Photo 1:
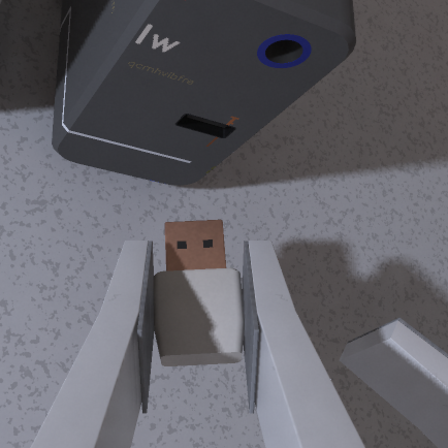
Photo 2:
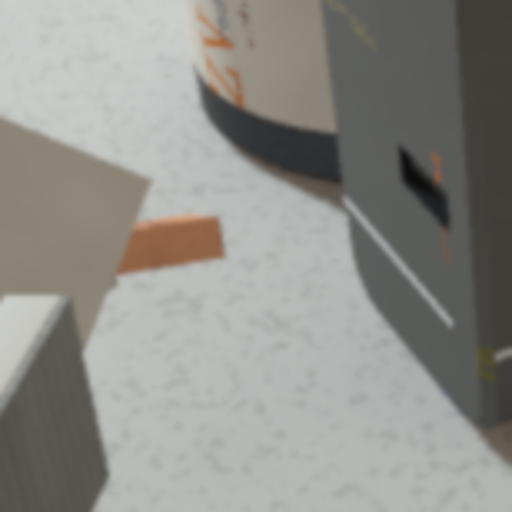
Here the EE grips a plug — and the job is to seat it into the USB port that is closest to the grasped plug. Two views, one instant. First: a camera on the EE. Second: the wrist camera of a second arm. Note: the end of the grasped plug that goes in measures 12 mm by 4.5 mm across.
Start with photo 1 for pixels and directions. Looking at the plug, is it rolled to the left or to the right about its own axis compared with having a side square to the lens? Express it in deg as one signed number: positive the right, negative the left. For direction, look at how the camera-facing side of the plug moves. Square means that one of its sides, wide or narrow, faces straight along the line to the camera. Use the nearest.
1

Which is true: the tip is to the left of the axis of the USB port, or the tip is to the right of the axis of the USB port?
left

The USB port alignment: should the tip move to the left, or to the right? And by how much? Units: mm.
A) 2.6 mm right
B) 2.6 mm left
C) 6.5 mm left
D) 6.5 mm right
A

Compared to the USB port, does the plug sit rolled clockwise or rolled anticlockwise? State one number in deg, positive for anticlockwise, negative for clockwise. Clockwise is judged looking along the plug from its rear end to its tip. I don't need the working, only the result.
28

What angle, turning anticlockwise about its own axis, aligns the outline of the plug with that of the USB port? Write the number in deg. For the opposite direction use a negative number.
-28

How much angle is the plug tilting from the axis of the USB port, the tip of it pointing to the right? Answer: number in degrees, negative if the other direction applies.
-3

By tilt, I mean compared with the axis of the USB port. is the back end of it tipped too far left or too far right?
right

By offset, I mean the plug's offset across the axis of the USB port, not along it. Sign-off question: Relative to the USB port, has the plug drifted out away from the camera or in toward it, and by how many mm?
In toward the camera, 1.7 mm

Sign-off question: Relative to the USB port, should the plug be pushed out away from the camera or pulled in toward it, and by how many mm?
Out away from the camera, 1.7 mm

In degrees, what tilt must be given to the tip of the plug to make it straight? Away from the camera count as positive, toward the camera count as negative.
-8°

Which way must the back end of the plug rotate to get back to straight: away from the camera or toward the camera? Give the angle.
Away from the camera, 8°

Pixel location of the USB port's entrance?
[205, 126]

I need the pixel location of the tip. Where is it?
[193, 225]

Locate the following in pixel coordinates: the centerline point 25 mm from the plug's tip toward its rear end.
[200, 337]

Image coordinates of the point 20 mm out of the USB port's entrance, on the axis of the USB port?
[206, 209]

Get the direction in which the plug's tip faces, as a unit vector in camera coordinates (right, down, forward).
[-0.05, -0.90, 0.44]

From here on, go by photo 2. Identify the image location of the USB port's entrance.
[423, 187]

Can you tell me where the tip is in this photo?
[206, 235]

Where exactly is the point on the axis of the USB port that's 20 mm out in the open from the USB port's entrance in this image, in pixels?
[257, 239]

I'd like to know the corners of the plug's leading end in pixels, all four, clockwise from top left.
[188, 213], [219, 216], [226, 258], [194, 253]

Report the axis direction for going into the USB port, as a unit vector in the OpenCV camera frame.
[0.85, -0.33, 0.41]

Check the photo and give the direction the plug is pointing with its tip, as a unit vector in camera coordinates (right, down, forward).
[0.85, -0.20, 0.49]

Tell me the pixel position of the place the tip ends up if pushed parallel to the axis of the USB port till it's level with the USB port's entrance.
[411, 173]

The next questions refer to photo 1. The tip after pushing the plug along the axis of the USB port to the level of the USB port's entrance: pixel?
[193, 122]

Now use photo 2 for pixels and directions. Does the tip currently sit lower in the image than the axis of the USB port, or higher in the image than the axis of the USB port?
higher

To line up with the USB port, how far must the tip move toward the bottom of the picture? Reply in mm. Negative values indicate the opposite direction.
1.9
